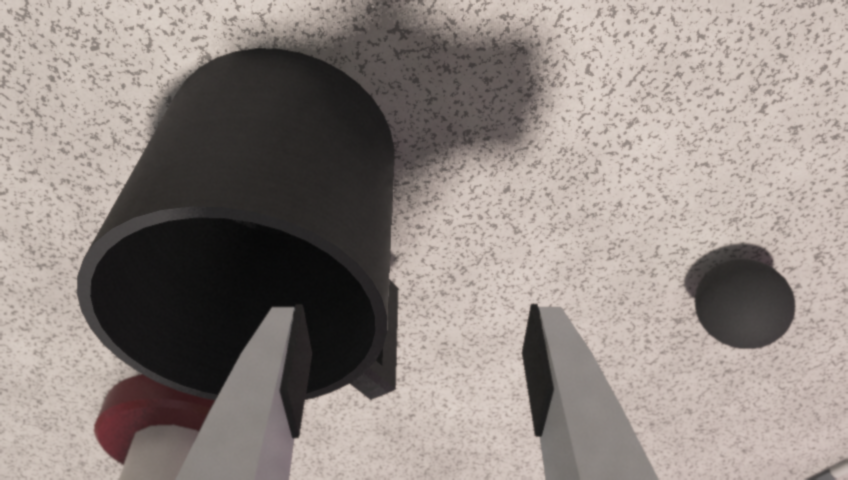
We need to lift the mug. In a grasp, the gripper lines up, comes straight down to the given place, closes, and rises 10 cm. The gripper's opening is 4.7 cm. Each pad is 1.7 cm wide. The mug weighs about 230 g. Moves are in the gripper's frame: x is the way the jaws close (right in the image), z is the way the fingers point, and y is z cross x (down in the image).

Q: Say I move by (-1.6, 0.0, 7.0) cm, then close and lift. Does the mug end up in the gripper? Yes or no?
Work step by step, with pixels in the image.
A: Open fingertips: (284, 146) and (442, 146)
Their height above the table: 4.6 cm
Way in: a finger hits the mug at (250, 212).
Answer: No
